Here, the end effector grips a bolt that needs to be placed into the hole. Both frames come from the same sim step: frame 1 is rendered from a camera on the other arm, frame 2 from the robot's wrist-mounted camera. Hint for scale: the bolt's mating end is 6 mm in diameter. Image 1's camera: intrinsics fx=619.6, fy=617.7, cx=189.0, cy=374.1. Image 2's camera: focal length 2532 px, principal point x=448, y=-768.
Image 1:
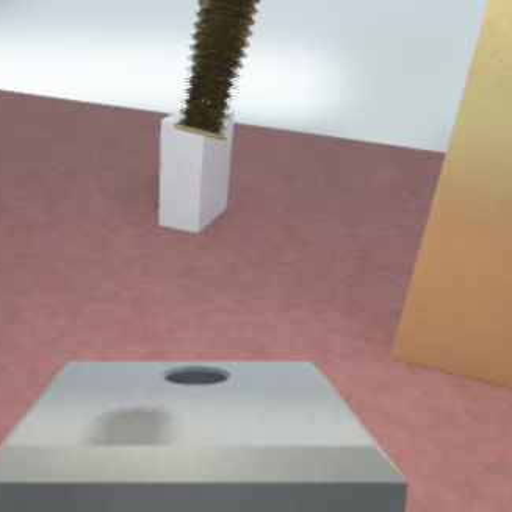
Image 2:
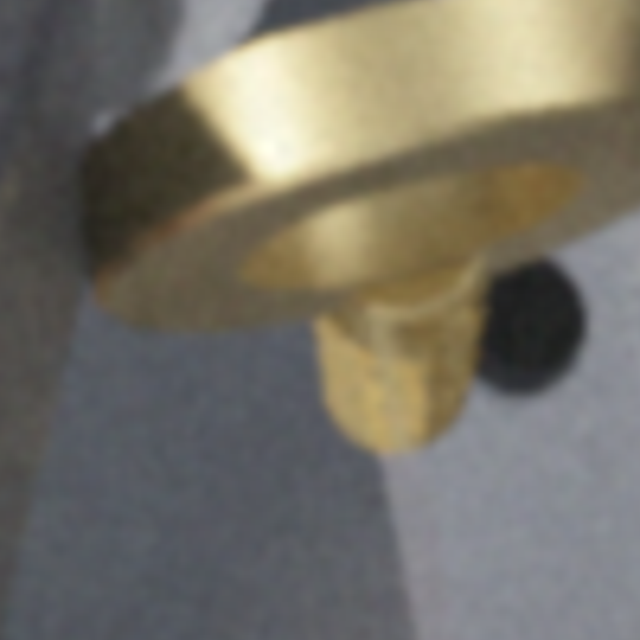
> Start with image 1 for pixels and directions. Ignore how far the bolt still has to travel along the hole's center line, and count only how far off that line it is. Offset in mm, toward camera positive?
-4.0 mm
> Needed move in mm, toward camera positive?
4.0 mm
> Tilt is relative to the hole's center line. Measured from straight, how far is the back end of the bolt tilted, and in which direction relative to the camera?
7.6°, toward the camera
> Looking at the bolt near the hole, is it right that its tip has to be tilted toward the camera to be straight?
Yes
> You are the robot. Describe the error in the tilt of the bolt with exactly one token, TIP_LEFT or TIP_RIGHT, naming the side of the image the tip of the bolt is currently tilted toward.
TIP_LEFT
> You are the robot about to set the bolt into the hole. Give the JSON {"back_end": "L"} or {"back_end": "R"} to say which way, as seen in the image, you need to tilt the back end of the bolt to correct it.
{"back_end": "L"}
